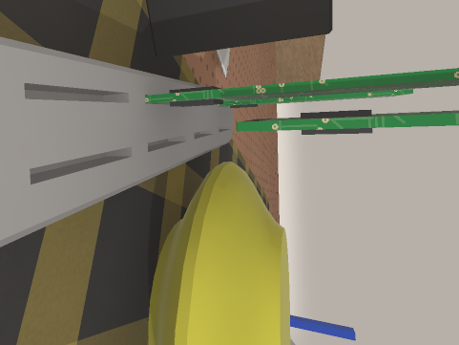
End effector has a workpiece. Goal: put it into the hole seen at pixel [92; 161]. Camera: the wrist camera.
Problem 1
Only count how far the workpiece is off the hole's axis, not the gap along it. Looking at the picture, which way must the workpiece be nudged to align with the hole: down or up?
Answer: Down

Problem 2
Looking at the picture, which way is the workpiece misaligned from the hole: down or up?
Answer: Up

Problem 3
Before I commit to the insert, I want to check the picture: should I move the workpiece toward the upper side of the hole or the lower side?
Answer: Move it toward the lower side in the picture.

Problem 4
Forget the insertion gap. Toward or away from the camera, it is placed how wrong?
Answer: Too far away from the camera

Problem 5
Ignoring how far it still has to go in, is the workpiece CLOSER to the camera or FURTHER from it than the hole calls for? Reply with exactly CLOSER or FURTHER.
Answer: FURTHER

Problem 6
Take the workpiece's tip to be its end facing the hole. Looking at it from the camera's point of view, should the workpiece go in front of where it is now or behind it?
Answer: front
